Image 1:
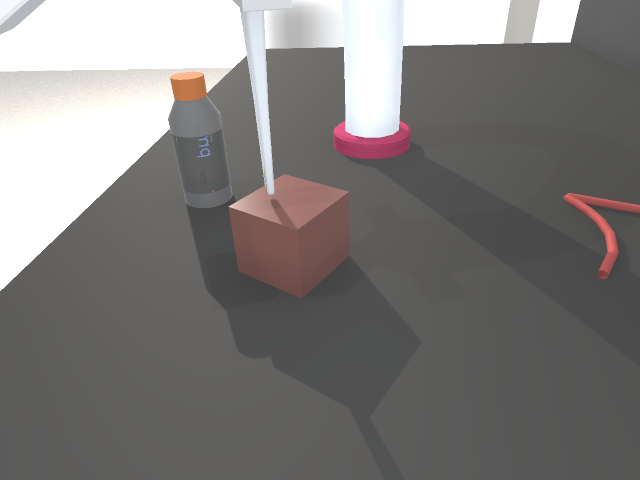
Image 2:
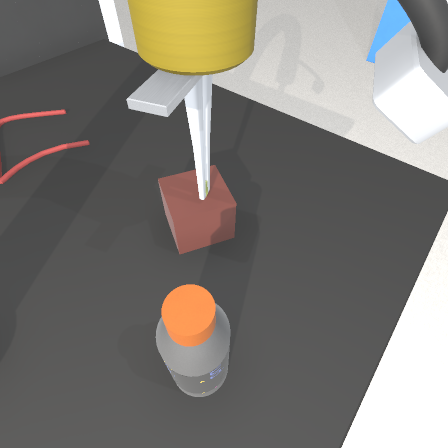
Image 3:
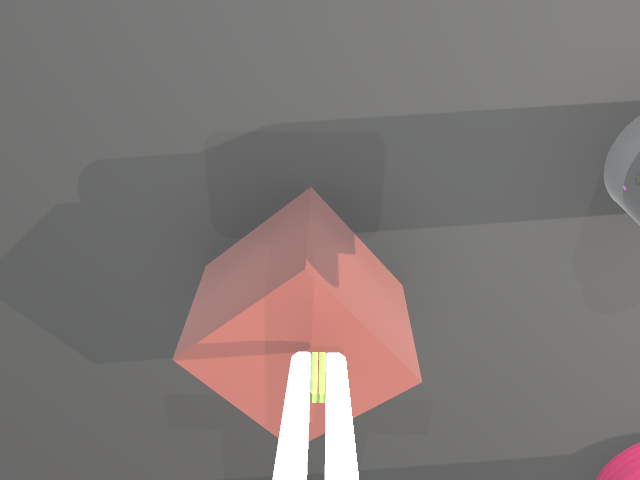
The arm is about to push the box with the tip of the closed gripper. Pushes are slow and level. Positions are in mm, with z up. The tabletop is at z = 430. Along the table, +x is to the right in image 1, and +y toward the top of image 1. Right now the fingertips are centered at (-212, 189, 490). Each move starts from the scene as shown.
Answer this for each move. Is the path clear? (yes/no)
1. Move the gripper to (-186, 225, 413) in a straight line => no
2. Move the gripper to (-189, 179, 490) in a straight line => yes
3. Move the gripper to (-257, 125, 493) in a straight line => yes
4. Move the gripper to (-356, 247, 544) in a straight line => yes
